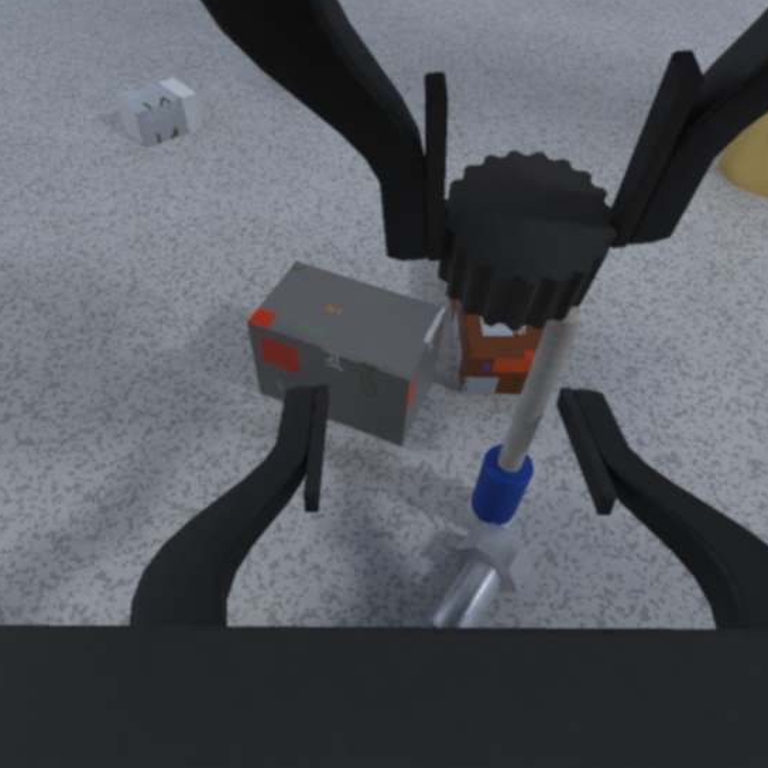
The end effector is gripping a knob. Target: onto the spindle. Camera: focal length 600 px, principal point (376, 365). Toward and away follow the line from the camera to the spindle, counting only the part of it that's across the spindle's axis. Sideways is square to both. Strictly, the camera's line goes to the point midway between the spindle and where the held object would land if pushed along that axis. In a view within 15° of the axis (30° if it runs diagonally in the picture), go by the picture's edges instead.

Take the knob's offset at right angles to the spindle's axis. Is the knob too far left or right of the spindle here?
left

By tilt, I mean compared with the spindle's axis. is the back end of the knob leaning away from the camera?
no

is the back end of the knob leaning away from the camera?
no

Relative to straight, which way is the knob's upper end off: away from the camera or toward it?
Its upper end is off toward the camera.

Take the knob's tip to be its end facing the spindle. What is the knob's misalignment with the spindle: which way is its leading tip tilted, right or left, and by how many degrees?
Left, 2 degrees

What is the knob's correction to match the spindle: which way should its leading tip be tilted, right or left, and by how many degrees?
Right, 2 degrees
